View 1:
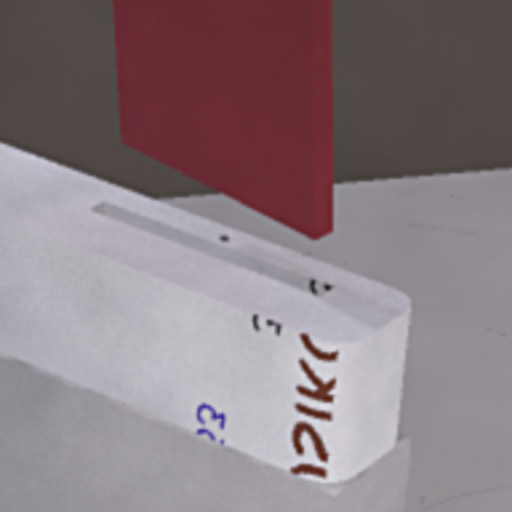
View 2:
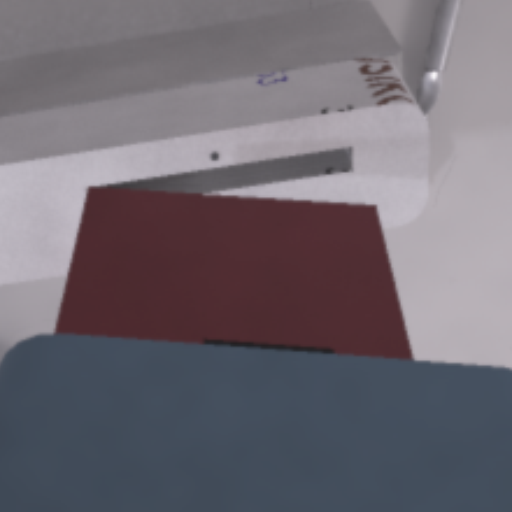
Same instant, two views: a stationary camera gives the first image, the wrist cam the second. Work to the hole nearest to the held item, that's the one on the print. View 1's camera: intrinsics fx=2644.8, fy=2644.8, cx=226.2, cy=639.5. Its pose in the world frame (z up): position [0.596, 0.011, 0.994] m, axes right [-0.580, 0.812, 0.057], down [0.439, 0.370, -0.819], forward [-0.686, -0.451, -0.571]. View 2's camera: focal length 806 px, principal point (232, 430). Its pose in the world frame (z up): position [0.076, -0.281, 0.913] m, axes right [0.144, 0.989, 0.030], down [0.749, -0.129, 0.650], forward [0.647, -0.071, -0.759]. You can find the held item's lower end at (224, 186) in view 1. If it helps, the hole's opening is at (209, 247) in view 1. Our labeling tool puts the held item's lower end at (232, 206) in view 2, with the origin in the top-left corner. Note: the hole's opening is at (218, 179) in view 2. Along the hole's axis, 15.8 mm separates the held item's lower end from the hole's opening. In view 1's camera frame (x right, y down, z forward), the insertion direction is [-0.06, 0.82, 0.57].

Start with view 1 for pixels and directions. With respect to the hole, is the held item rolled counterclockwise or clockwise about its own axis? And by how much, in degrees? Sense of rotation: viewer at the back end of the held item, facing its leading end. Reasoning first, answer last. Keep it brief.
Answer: Across its leading end, its midline runs from (214, 190) to (233, 182)
Matched to the hole, that would run from (216, 191) to (231, 181)
So it's rolled about 12° clockwise
Answer: 12° clockwise
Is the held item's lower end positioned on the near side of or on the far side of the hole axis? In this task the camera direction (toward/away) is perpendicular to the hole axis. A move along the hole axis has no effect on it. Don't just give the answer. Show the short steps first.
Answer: View 1: leading end at (224, 186), hole at (209, 247)
View 2: leading end at (232, 206), hole at (218, 179)
Let g be the gap along the axis, d the offset away from view 1's camera, and s the offset to the right in view 1
s ≈ 2.5 mm
In view 1 it looks 13.5 mm out along the axis: 0.9 g + 0.45 d = 13.5
In view 2 it looks 5.9 mm out along the axis: 0.4 g - 0.69 d - 0.6 s = 5.9
Solving: g = 15.8 mm, d = -1.6 mm
Answer: Near side
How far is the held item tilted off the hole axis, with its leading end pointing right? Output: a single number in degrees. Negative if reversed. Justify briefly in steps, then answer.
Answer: Leading end at (224, 186)
30 mm back along its center line: (219, 60)
If it were straight, that would be at (232, 57)
The difference has a component of 12.0 px left
At about 4.71 px/mm, that's 12.0 / 4.71 = 2.5 mm
Its back end leans asin(2.5 / 30) = 5° that way, so its leading end points right
Answer: 5
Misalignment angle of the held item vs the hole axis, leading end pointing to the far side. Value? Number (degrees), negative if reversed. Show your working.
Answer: If it were straight, the held item would be seen about 65° from end-on
It's seen about 62° from end-on
Its back end leans 65 - 62 = 3° to the near side, so its leading end points to the far side
Answer: 3
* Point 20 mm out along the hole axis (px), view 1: (213, 165)
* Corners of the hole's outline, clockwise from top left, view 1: (88, 209), (104, 201), (335, 287), (320, 297)
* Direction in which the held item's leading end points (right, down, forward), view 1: [0.03, 0.79, 0.61]
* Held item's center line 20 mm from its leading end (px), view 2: (233, 258)
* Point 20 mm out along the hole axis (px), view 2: (220, 217)
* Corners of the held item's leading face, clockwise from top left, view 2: (88, 185), (376, 204), (371, 226), (89, 208)
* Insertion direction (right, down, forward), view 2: [-0.03, -0.65, 0.76]
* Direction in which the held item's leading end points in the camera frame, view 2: [0.00, -0.72, 0.69]
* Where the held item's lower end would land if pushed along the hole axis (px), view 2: (230, 177)
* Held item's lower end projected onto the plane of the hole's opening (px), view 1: (220, 251)
